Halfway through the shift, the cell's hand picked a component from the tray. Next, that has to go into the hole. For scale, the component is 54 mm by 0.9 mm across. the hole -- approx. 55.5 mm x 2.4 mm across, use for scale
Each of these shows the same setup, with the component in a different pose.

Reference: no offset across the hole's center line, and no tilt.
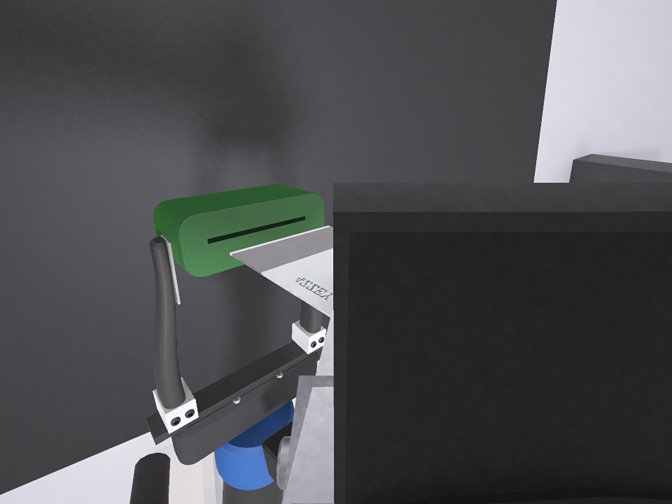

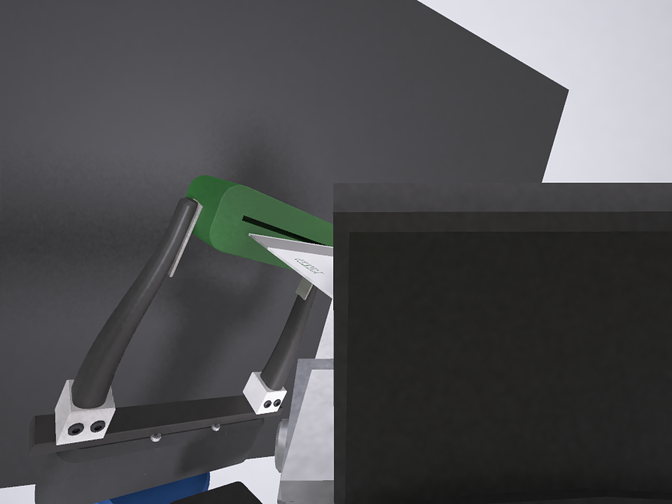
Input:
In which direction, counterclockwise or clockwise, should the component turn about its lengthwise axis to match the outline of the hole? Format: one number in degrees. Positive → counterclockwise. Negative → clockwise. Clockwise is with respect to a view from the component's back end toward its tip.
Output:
-10
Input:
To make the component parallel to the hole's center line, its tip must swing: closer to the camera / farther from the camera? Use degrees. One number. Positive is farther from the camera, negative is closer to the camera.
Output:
-12
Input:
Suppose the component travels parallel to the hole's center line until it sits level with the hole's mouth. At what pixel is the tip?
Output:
[295, 240]

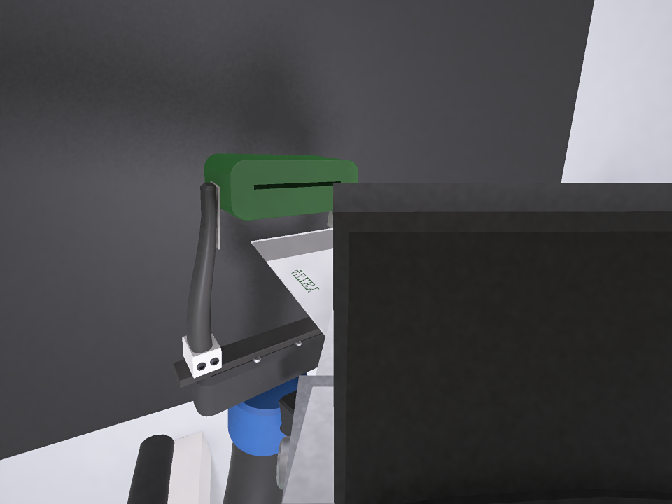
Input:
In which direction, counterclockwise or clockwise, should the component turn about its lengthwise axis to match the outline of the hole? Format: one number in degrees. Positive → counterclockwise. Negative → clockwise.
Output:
-5
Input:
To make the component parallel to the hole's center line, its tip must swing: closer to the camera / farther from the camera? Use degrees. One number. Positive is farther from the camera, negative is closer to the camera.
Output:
-10
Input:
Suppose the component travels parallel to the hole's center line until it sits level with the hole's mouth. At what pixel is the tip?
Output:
[281, 221]
